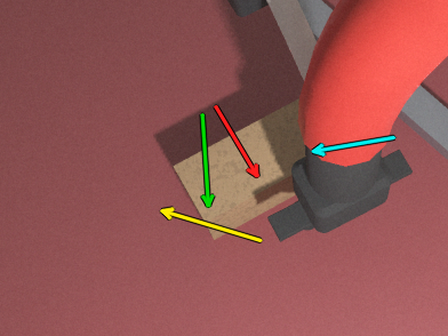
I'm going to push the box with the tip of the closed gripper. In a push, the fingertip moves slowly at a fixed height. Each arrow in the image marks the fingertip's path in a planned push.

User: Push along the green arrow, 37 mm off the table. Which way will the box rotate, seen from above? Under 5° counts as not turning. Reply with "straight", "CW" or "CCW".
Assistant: CCW
